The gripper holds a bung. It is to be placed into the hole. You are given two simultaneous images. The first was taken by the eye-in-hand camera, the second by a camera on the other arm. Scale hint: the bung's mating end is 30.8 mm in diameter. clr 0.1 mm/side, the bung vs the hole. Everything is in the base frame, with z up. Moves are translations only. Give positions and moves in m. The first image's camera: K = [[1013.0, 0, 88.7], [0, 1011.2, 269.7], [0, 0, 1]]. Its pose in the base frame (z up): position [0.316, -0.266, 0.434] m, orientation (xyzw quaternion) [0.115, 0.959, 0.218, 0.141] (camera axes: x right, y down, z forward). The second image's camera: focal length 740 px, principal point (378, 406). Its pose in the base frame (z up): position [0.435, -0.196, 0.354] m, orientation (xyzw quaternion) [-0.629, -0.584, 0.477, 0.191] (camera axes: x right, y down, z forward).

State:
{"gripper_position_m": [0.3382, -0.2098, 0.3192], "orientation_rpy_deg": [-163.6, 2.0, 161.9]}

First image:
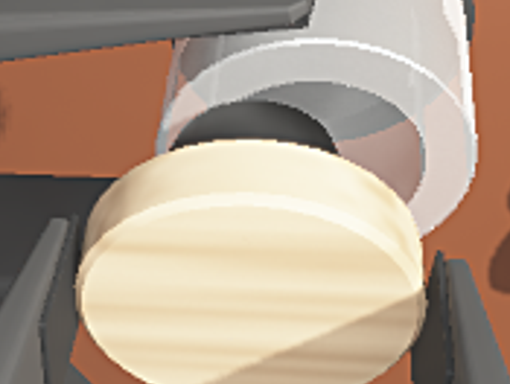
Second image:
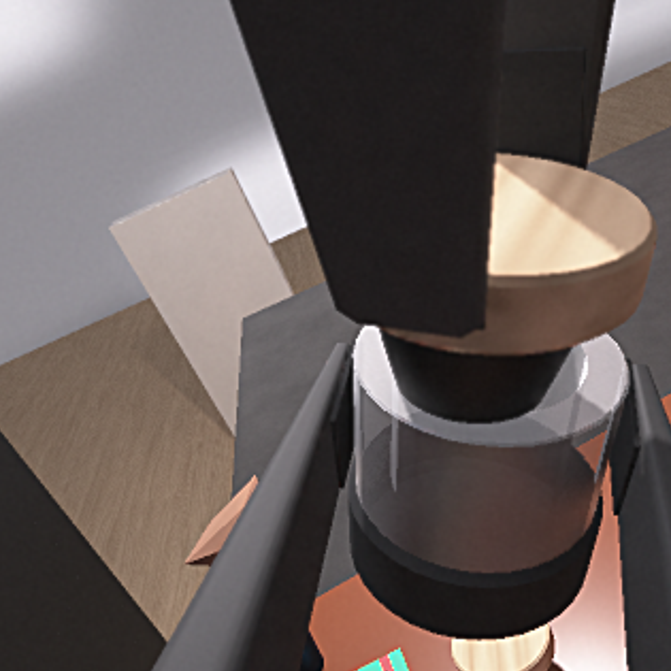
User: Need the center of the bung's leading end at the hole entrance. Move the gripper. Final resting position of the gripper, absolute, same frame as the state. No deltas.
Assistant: [0.3306, -0.2072, 0.3182]
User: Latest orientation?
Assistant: [-163.6, 2.0, 161.9]
